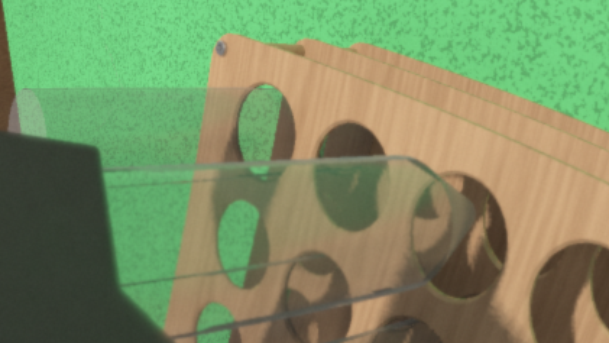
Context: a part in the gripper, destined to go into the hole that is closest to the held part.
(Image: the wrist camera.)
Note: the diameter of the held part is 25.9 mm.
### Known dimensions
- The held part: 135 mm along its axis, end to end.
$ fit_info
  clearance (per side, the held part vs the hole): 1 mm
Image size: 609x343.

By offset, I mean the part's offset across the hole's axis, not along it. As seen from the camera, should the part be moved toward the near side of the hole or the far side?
far
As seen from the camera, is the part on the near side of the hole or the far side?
near
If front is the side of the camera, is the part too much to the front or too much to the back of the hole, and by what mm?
Too much to the front, 6 mm.
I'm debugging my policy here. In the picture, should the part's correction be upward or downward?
Downward
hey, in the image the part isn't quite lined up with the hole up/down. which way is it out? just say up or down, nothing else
up
